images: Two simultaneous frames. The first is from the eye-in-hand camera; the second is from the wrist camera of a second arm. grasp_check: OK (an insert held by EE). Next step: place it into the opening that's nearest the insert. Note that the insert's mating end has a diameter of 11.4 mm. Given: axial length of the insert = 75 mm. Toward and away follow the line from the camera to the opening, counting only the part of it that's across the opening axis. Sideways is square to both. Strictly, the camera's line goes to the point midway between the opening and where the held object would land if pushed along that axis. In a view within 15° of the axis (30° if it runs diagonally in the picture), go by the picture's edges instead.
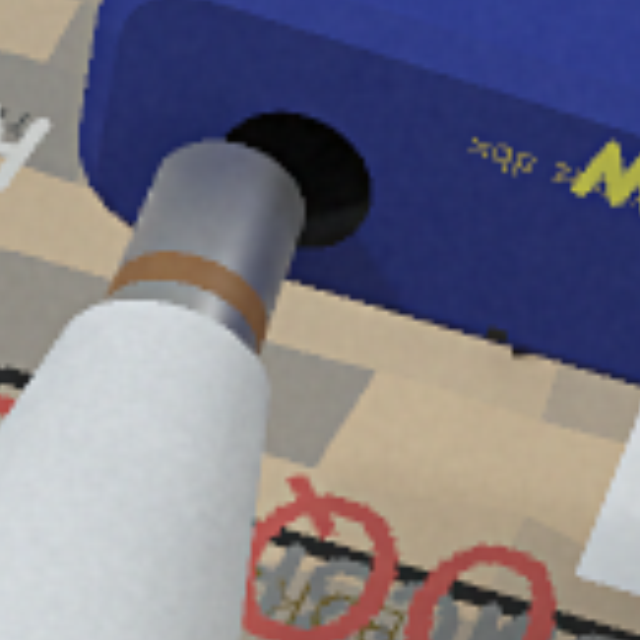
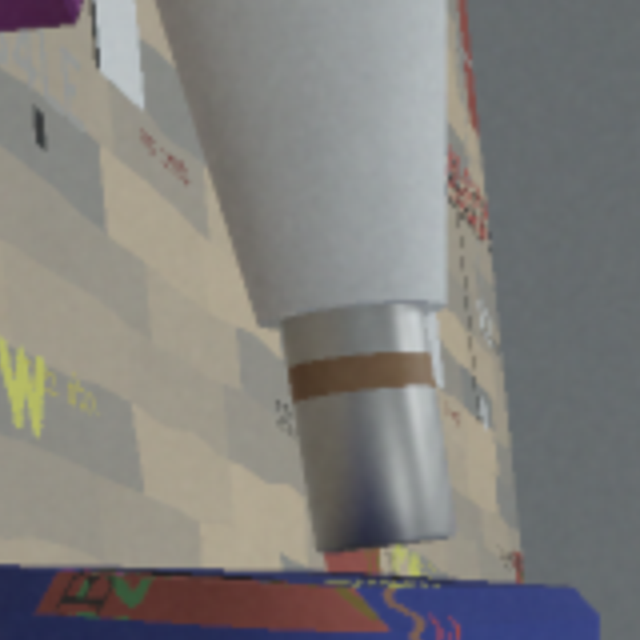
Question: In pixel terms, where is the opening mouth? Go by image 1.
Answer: (293, 181)
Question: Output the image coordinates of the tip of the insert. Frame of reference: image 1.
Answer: (232, 195)
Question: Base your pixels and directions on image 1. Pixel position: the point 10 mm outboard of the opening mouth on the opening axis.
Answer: (259, 250)
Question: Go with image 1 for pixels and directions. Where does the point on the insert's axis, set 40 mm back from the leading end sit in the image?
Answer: (77, 609)
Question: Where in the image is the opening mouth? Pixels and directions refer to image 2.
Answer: (383, 577)
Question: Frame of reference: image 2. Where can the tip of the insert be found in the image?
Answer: (388, 546)
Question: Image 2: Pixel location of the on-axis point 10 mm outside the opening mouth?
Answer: (390, 452)
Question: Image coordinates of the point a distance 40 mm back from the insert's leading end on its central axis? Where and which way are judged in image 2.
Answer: (312, 54)
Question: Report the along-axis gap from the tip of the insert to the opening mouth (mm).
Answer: 2.5 mm
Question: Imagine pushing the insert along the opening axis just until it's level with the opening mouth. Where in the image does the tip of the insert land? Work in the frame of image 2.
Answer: (386, 576)
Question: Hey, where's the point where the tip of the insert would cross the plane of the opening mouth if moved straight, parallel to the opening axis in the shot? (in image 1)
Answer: (241, 178)
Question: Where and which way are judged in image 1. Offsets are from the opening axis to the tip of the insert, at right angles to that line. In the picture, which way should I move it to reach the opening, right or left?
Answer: right
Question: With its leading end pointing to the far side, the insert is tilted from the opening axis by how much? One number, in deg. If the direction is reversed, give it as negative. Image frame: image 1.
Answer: -10
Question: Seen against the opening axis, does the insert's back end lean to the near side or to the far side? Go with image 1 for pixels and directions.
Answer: Far side
